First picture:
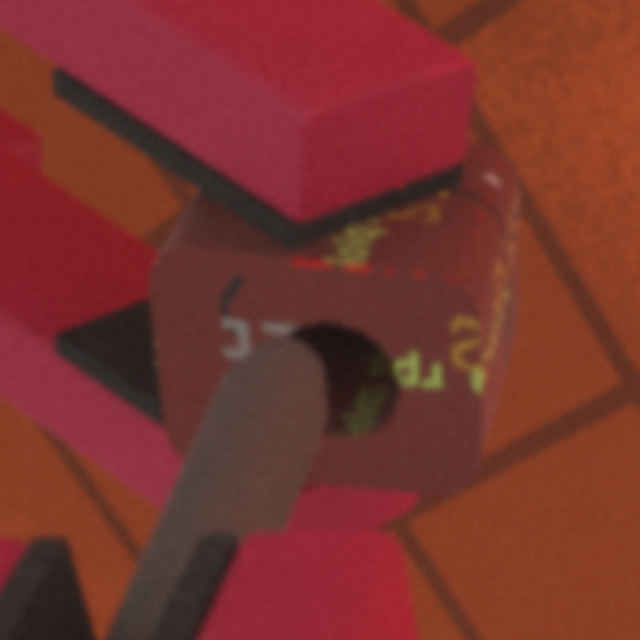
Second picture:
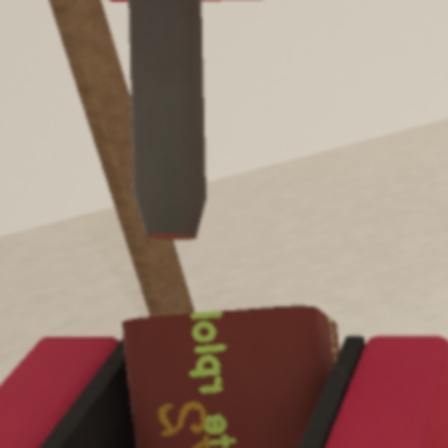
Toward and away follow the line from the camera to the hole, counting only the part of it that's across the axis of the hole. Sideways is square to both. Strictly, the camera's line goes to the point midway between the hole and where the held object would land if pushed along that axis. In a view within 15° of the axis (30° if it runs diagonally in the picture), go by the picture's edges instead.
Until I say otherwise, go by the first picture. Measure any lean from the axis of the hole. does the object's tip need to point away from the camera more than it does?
yes
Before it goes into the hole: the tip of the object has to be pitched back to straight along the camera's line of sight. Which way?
Away from the lens
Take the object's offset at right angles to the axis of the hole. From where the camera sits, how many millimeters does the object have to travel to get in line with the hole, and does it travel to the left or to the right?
3.5 mm, to the right
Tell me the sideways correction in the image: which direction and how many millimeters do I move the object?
Right, 3.5 mm
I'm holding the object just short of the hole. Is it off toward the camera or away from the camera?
It's off toward the camera.
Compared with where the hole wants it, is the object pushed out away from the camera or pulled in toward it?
Pulled in
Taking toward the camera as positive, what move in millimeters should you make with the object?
-5.7 mm
